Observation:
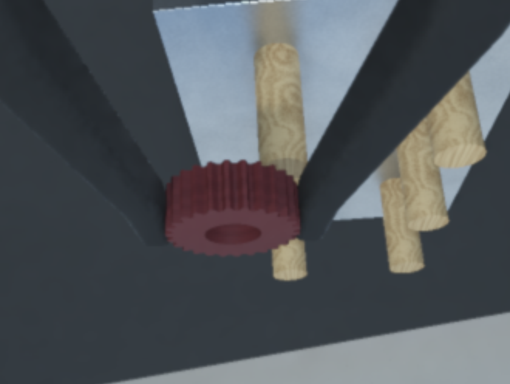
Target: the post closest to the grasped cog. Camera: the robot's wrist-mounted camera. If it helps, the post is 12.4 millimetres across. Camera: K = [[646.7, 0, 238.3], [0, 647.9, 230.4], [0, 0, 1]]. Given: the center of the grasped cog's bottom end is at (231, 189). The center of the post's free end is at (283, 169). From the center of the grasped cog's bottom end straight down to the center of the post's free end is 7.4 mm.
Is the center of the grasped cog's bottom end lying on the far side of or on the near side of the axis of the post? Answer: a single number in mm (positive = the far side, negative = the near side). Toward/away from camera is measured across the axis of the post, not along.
-5.5
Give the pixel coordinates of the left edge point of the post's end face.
(259, 171)
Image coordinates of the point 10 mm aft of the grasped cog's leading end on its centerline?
(232, 228)
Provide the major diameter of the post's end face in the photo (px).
49
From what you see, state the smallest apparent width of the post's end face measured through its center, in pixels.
22
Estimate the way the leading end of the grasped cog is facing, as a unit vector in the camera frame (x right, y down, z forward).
[-0.04, -0.93, 0.36]
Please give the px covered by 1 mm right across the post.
4.0
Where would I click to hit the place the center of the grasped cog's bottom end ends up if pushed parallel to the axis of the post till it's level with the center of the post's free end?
(230, 162)
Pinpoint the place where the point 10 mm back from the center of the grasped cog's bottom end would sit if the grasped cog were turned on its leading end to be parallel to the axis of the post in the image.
(232, 228)
